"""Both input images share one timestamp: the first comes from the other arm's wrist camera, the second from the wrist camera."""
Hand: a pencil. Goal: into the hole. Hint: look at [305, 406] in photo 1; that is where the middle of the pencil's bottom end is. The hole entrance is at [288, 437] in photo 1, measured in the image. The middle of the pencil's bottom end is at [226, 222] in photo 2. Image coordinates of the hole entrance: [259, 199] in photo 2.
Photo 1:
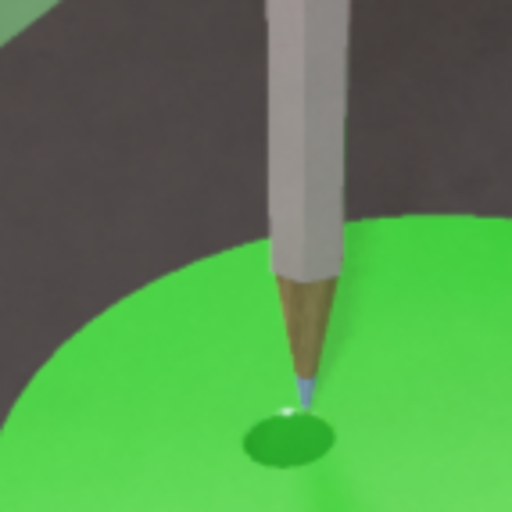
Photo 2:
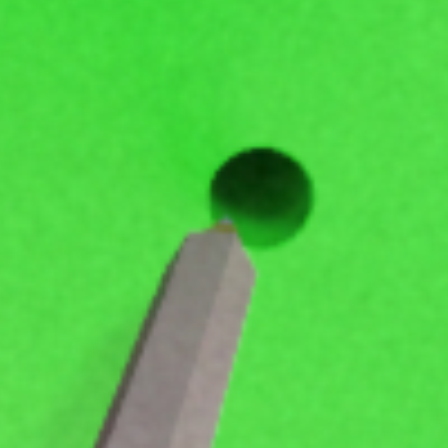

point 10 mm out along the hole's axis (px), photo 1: [278, 360]
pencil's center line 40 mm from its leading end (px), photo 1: [309, 36]
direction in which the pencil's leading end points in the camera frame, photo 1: [0.00, 0.77, 0.64]
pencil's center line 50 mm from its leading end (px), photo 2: [172, 385]
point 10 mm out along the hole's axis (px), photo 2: [265, 226]
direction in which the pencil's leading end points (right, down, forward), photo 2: [0.22, -0.29, 0.93]
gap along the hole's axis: 1.7 mm
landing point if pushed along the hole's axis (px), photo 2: [226, 217]
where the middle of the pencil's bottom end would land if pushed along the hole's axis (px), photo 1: [307, 419]

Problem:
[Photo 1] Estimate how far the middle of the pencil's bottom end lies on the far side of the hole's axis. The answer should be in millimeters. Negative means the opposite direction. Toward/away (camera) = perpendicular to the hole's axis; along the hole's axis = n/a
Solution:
2.8

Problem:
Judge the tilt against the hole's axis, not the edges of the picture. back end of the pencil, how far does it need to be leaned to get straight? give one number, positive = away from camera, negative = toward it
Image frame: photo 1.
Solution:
-2°

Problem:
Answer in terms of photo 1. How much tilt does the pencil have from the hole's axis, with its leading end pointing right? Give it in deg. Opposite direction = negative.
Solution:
-6

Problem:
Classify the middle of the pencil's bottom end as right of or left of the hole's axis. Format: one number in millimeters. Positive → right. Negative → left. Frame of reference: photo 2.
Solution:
-3.0

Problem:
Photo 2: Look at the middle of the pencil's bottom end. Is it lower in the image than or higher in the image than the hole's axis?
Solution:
lower

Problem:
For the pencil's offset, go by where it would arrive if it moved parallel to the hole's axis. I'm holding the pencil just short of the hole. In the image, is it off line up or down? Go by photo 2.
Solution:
down

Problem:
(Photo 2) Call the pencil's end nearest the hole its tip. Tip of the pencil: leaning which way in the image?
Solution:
Right

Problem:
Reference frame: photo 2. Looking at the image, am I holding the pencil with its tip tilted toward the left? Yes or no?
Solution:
No
